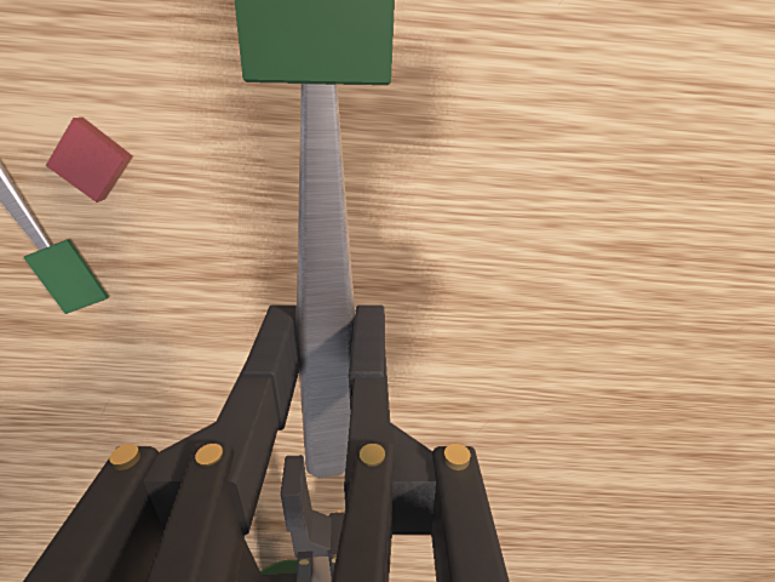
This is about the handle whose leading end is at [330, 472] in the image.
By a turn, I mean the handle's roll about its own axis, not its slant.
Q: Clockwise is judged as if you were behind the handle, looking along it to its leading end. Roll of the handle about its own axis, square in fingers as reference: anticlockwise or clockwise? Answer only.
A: Anticlockwise

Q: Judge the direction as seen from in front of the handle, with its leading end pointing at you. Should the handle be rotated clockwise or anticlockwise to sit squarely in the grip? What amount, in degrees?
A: Anticlockwise, 14 deg

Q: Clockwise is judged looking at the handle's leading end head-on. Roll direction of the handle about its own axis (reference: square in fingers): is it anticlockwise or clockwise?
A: Clockwise

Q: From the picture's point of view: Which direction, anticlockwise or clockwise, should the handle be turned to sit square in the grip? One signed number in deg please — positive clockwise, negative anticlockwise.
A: +14
